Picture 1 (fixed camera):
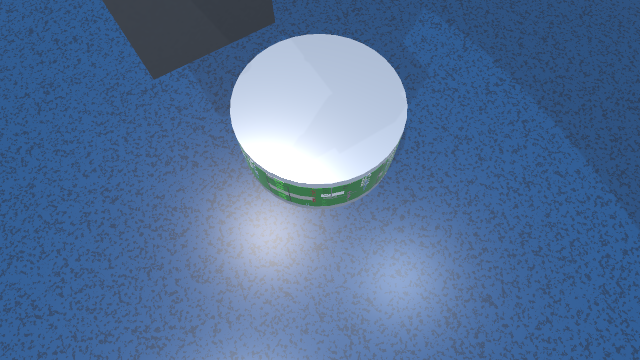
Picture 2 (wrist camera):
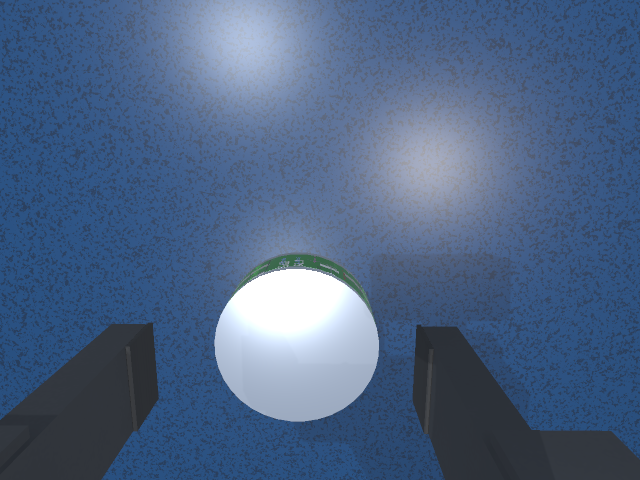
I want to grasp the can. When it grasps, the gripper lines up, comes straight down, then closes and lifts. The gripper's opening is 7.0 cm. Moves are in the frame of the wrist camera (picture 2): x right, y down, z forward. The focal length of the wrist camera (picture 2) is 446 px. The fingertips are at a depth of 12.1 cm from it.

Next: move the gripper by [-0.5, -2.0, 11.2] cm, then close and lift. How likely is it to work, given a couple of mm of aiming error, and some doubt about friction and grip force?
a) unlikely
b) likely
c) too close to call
a
